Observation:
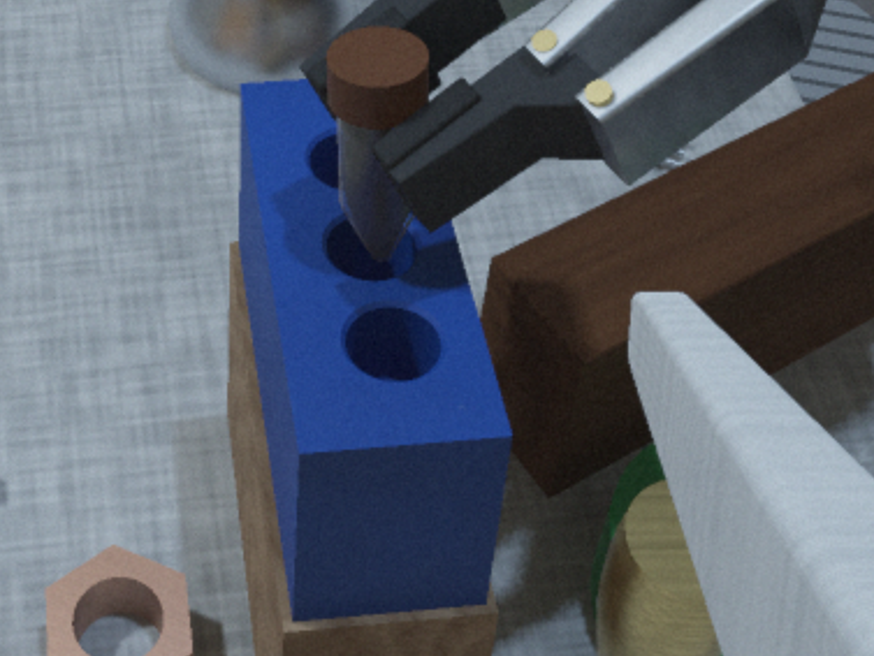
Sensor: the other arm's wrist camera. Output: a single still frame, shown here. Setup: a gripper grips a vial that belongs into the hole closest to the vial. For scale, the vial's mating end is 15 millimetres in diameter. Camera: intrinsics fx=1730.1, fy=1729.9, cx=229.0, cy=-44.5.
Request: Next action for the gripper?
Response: Swing the vial's rear end 4° right and 3° to the near side, pivoting on its tip. Shift the vial 2.0 mm left and 2.9 mm to the far side. Then slide it straight in.
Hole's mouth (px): (371, 243)
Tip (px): (381, 254)
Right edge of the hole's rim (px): (417, 247)
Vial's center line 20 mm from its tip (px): (379, 173)
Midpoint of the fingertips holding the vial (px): (363, 148)
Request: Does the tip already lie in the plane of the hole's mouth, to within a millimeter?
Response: Yes
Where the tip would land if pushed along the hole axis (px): (381, 255)
